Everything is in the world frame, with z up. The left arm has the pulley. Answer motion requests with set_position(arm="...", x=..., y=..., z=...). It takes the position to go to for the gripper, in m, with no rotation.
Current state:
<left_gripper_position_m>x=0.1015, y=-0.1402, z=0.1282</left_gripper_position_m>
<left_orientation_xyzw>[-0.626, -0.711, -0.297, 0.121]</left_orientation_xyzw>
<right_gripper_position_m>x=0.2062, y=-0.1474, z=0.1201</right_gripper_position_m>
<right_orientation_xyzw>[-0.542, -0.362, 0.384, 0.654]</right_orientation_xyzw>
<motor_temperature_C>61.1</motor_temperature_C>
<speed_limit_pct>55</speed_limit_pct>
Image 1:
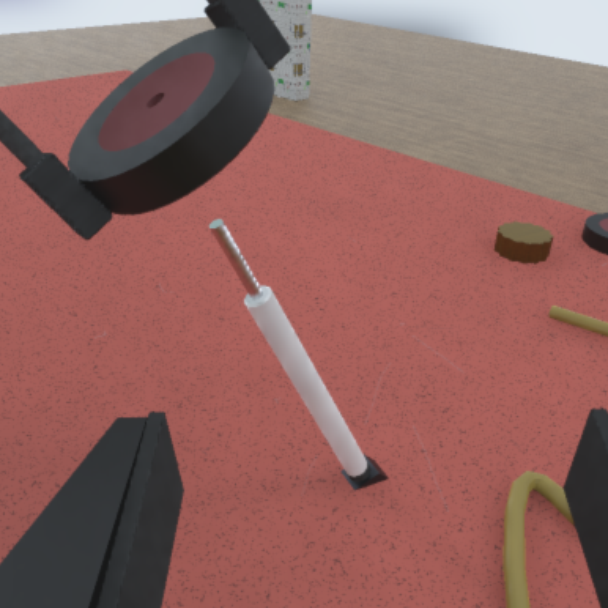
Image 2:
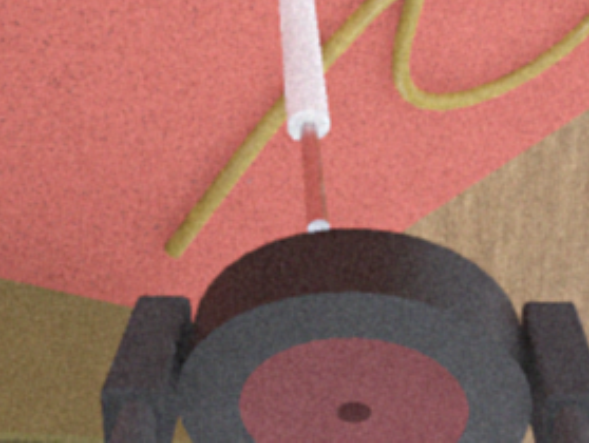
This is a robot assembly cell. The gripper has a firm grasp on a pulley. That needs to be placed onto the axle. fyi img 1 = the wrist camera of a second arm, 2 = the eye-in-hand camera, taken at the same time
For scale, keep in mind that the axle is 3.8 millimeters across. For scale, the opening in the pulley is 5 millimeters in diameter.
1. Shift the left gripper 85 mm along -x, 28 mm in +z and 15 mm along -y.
set_position(arm="left", x=0.0165, y=-0.1552, z=0.1562)
